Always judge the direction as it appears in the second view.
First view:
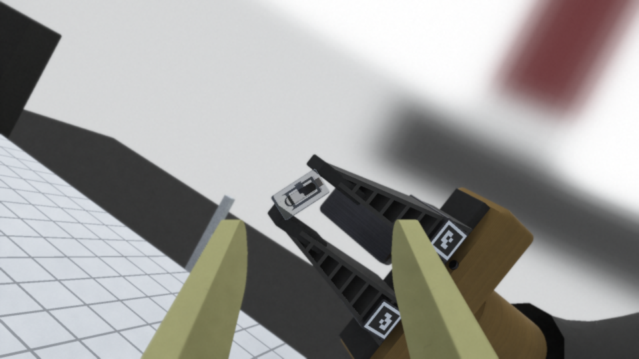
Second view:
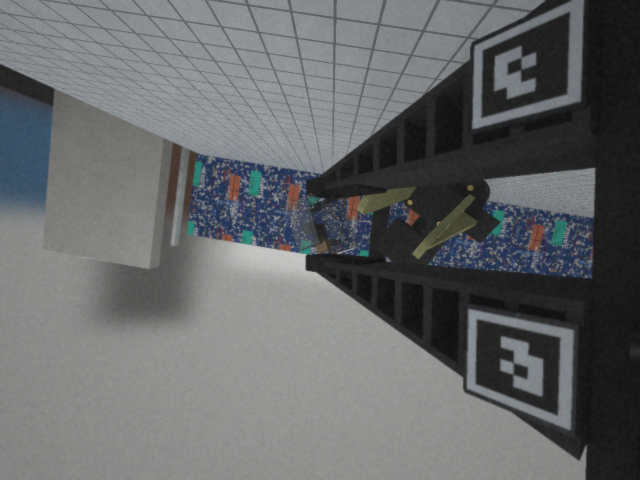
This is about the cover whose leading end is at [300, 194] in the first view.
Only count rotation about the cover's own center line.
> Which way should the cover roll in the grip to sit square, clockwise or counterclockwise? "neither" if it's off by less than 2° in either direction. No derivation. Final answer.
clockwise
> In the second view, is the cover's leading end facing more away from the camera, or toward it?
away
